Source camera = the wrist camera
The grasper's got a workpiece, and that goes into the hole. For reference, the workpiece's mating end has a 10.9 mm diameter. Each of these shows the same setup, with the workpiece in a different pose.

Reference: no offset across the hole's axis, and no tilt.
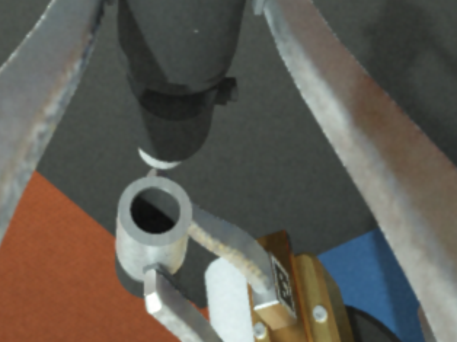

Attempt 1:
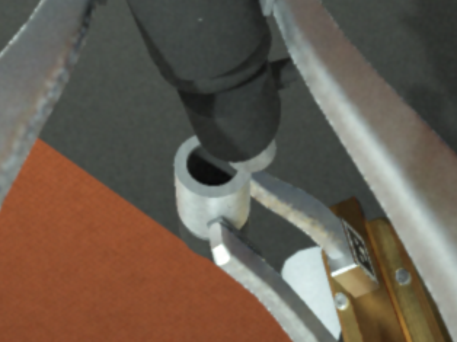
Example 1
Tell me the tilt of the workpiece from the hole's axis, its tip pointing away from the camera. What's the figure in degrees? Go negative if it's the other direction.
-1.0
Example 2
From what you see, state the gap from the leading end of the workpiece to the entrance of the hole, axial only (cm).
1.16

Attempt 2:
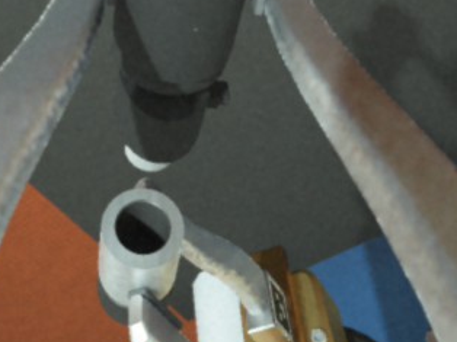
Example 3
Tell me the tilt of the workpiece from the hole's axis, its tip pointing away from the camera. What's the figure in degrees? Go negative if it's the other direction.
-1.0
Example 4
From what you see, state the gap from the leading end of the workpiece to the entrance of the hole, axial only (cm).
1.32

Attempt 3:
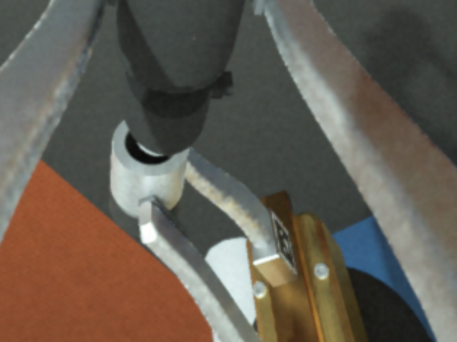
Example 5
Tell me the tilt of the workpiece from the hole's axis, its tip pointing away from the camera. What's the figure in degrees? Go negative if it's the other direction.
4.4
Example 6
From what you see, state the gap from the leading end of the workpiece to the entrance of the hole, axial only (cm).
0.37

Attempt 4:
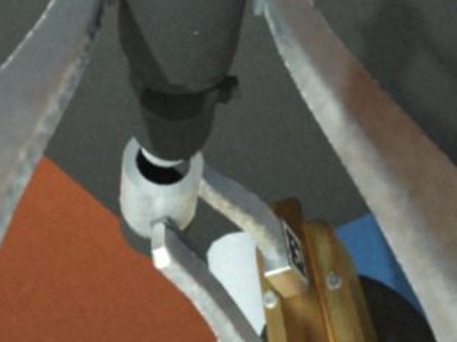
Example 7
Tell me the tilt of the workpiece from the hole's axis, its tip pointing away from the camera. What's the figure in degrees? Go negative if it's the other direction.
-0.2
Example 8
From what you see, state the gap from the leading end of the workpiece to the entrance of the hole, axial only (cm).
0.30
